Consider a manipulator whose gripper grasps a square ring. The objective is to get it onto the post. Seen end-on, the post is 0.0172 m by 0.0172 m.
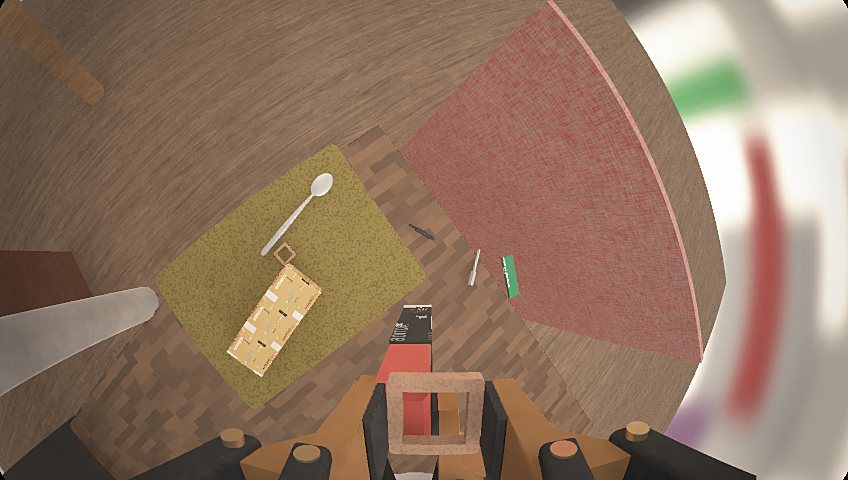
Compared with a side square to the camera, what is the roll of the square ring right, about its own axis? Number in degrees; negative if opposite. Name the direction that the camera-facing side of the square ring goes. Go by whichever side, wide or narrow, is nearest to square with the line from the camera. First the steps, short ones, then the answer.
Across its leading end, its midline runs from x=389, y=410 to x=479, y=410
Square to the camera, that would run from x=389, y=412 to x=479, y=408
So it's rolled about 3° right
Answer: 3
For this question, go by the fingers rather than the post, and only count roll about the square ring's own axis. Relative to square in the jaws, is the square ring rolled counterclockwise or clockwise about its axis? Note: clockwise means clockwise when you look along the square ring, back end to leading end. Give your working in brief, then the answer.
Across its leading end, its midline runs from x=389, y=410 to x=479, y=410
Square in the fingers, that would run from x=389, y=411 to x=479, y=409
So it's rolled about 2° clockwise
Answer: Clockwise
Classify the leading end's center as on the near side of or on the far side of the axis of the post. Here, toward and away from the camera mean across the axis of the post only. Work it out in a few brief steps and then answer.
Leading end at x=434, y=411, post at x=400, y=419
Gap along the axis ≈ 0.3 mm
Pushed straight on, it lands at x=434, y=410
Its miss has a component of 11.0 px to the near side
Scale that way ≈ 2.8 px/mm
Offset = 11.0 / 2.8 = 3.9 mm
Answer: Near side
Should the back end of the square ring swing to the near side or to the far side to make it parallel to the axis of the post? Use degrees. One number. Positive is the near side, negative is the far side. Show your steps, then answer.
If it were straight, the square ring would be seen about 31° from end-on
It's seen about 31° from end-on
Its back end leans 31 - 31 = 0°
Answer: 0
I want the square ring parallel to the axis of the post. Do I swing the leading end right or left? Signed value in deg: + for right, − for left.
0
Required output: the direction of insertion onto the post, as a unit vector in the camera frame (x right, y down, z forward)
[0.02, 0.03, 1.00]
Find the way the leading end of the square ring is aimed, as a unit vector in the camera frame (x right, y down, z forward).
[0.01, 0.03, 1.00]
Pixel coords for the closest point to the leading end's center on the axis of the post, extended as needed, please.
x=400, y=419
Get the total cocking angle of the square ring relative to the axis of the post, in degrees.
0
